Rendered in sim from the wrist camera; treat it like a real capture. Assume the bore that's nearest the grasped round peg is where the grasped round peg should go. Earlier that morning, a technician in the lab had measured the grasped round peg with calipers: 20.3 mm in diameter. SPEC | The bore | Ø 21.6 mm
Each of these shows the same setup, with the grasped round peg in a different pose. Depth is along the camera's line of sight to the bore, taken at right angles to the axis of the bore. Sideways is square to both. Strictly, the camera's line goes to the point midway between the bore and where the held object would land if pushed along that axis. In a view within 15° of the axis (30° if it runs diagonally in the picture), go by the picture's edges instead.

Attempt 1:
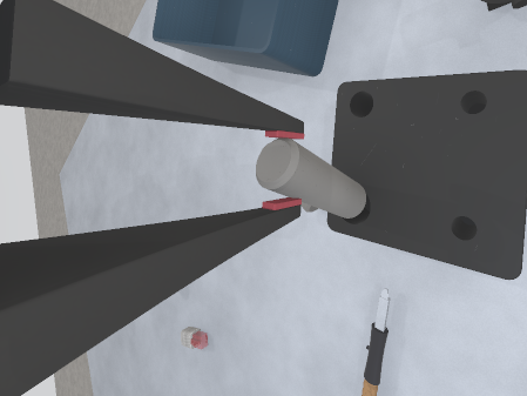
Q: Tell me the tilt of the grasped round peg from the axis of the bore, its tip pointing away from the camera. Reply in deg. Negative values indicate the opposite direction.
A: 8
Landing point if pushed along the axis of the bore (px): [354, 199]

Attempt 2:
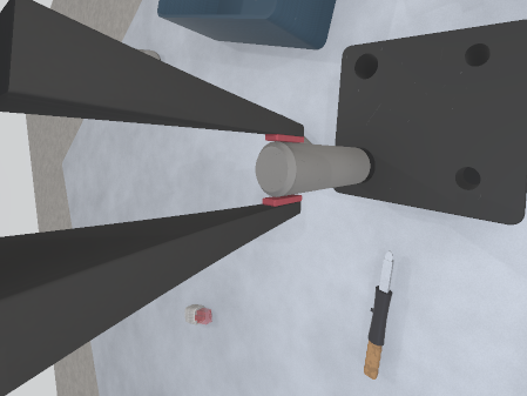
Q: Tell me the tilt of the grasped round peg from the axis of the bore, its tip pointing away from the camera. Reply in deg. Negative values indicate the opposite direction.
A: 0
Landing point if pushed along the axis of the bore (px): [358, 165]

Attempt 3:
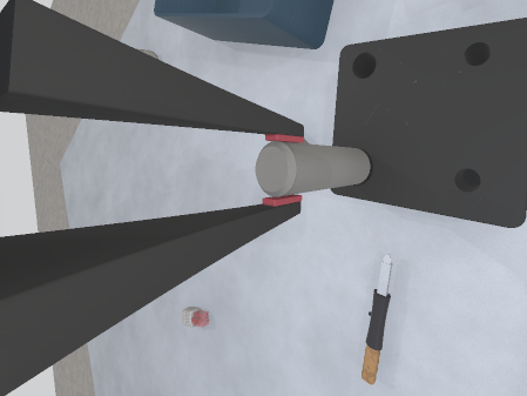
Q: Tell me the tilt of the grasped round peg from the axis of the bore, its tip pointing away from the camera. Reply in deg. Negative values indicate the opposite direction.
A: 0
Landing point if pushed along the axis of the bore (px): [355, 166]

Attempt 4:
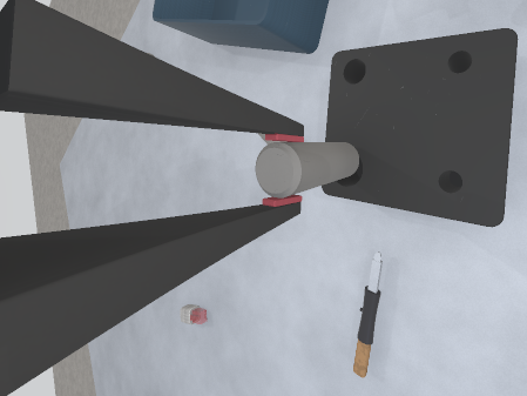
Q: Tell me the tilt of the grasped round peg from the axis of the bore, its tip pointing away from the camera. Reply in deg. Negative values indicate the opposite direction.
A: 8
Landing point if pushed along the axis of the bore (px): [347, 159]

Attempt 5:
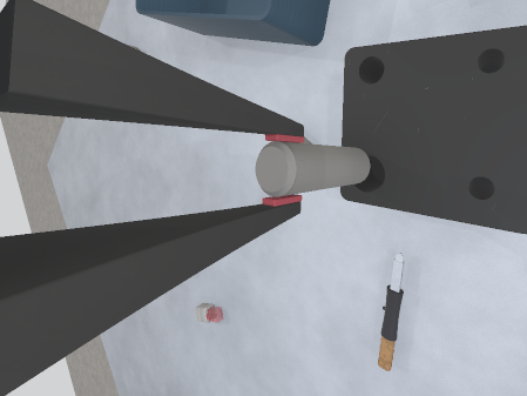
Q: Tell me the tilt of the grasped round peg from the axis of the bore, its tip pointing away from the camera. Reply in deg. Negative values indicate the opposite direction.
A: 0
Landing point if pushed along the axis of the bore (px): [357, 164]

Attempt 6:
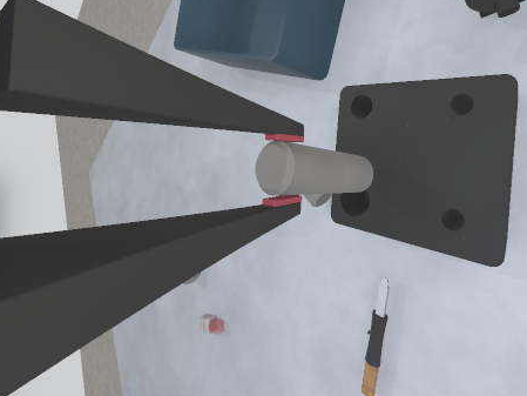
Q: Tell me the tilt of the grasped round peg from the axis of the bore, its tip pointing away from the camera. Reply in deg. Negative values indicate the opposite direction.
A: 1
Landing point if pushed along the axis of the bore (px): [369, 173]

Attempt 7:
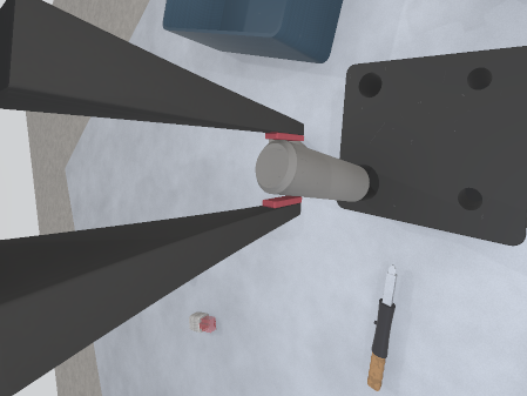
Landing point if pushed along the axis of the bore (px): [361, 182]

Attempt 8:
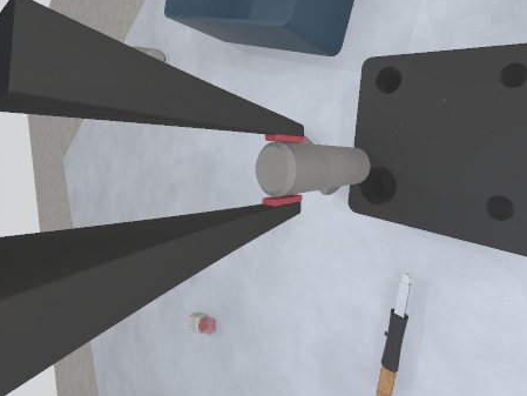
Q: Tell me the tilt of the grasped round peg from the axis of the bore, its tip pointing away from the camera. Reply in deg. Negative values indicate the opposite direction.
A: 0
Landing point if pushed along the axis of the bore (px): [356, 165]
